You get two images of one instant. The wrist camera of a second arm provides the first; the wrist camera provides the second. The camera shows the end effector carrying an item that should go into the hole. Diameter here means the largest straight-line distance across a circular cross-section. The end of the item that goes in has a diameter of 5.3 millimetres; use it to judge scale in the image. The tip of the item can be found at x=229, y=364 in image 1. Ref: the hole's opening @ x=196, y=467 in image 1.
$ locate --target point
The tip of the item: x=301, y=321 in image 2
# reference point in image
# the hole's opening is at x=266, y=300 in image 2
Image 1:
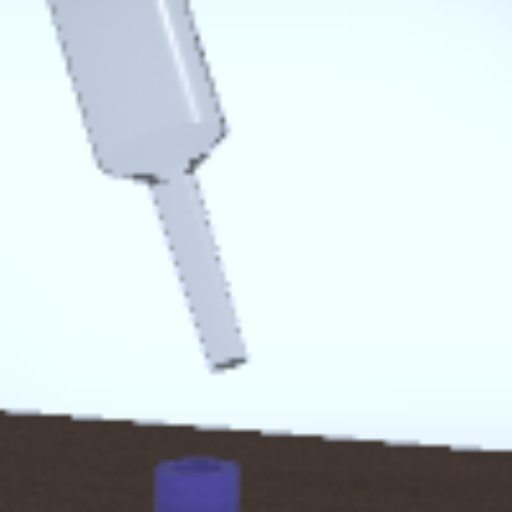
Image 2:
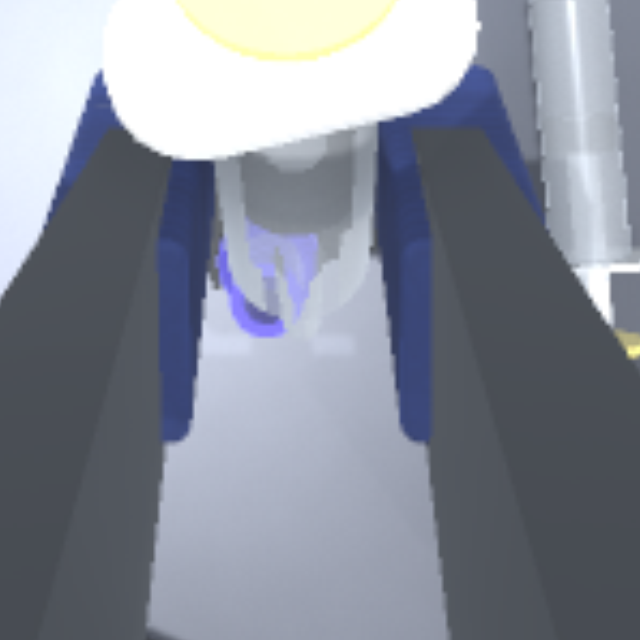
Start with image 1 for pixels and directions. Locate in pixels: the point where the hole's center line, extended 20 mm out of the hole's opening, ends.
x=192, y=282
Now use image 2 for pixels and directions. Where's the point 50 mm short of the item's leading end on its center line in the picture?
x=294, y=155
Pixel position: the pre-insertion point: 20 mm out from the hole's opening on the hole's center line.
x=263, y=335
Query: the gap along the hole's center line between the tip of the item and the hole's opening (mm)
11 mm
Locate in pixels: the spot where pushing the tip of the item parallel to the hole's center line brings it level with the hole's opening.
x=300, y=303
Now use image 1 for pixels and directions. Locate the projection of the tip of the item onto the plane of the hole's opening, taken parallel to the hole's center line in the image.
x=231, y=462
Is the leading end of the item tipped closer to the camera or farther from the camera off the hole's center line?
closer
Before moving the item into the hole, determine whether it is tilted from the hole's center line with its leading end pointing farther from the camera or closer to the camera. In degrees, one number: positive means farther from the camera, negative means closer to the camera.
-23
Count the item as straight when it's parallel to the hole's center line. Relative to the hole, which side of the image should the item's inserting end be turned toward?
Left
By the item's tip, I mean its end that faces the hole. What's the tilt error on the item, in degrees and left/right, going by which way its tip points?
15° right
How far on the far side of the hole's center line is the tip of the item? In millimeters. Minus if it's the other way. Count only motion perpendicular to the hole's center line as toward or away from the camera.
+2
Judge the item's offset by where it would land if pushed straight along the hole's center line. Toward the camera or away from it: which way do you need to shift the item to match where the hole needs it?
Toward
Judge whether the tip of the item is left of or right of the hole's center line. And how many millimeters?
right, 4 mm
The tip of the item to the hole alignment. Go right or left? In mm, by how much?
left, 4 mm
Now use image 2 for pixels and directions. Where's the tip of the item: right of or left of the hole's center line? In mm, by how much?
right, 4 mm
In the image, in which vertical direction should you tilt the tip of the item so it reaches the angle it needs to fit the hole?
Up
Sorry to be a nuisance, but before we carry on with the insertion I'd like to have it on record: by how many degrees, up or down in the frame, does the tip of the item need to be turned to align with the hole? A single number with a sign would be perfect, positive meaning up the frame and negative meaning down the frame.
+28°
